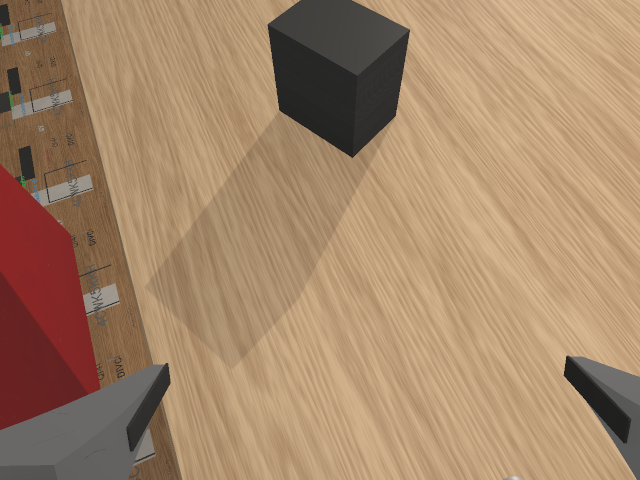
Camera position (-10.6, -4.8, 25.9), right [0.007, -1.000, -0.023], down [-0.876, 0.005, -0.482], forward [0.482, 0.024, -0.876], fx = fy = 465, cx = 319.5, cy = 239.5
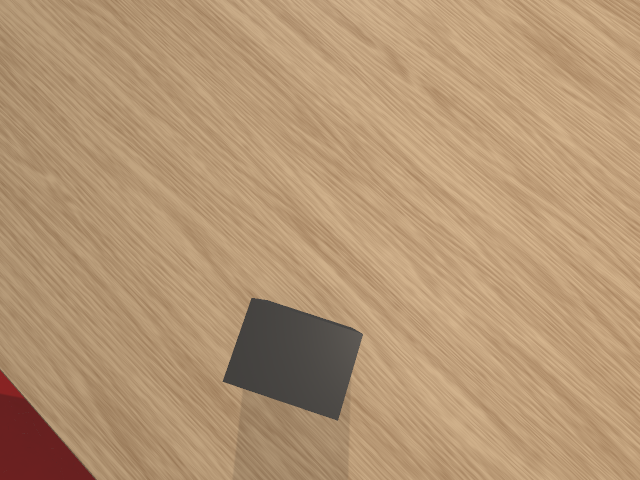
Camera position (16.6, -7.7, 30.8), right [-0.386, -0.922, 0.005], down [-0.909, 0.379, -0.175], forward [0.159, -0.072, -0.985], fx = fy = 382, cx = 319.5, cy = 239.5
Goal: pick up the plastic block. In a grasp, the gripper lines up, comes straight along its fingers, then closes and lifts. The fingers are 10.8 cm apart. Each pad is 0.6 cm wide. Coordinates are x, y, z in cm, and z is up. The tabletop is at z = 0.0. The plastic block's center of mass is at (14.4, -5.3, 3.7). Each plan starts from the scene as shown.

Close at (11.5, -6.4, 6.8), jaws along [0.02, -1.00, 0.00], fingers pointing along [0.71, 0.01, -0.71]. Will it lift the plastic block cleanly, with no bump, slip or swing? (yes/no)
no

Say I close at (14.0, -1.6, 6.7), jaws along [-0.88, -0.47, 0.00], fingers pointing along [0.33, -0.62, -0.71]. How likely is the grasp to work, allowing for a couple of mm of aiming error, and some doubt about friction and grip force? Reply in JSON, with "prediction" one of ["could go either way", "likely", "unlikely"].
{"prediction": "unlikely"}

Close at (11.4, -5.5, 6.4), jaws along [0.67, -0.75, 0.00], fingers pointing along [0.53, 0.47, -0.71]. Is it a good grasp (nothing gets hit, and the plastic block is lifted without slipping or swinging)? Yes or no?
Yes
